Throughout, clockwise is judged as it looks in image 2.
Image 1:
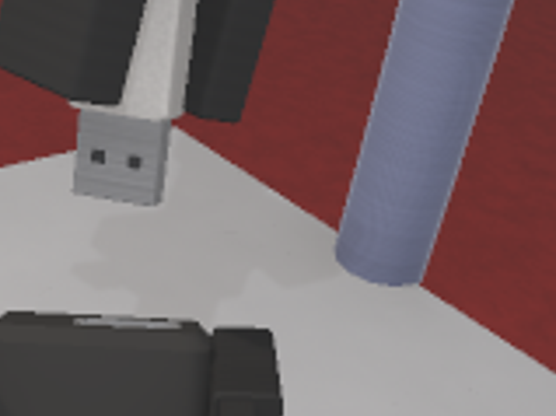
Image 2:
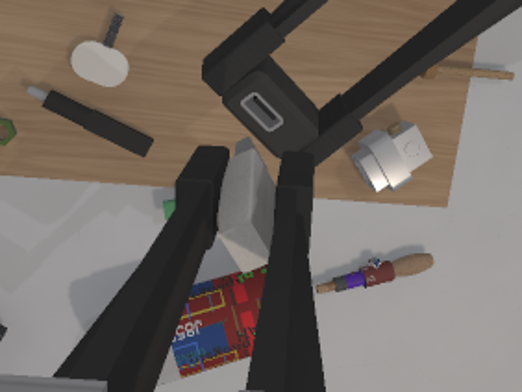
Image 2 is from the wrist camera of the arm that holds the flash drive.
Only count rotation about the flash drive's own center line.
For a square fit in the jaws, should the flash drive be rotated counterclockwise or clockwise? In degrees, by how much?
Clockwise, 29°
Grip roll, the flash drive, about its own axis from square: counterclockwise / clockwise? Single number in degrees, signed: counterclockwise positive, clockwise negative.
29
